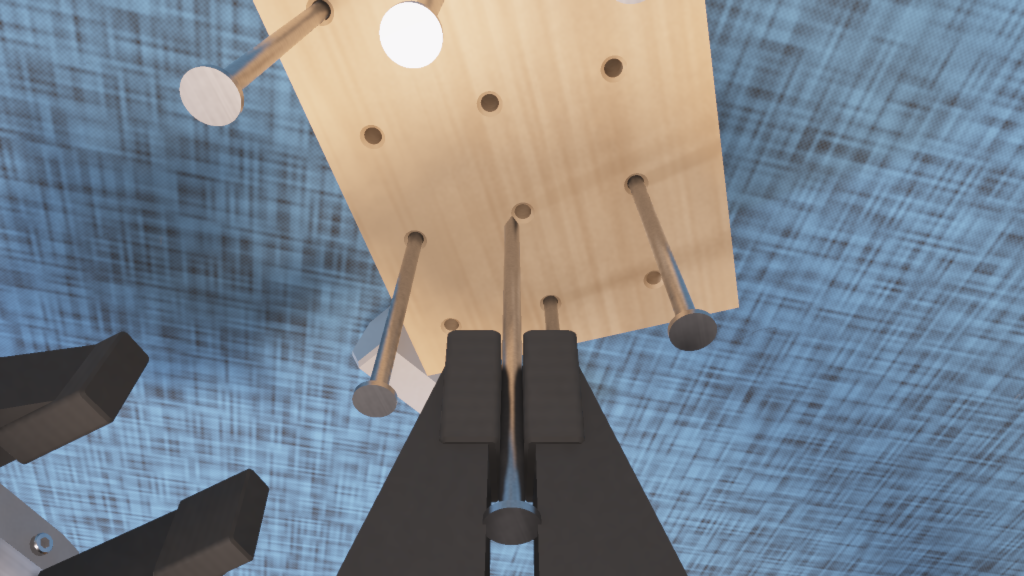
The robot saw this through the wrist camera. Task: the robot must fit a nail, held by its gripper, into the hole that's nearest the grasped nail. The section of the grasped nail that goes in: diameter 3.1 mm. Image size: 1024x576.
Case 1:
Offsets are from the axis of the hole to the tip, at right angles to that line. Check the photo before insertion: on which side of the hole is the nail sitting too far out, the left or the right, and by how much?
The left, 2.3 mm
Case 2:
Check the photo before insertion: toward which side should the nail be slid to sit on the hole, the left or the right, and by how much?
The right, 2.3 mm
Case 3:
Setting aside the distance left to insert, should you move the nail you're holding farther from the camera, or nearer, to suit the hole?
Nearer
